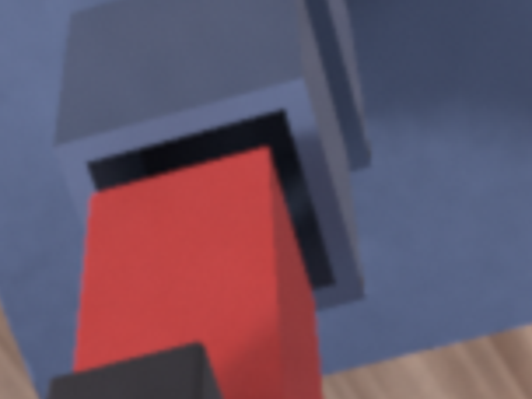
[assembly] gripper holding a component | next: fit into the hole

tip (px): [204, 247]
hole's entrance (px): [213, 224]
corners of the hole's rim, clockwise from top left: [85, 162], [284, 108], [336, 284], [147, 332]
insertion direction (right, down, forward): [0.00, -0.58, 0.81]
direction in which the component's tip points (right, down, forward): [0.00, -0.58, 0.81]
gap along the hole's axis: 3.7 mm
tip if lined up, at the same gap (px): [213, 246]
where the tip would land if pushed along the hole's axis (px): [204, 225]
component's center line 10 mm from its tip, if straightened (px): [204, 311]
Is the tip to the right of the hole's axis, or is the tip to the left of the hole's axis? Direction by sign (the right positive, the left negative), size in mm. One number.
-0.7
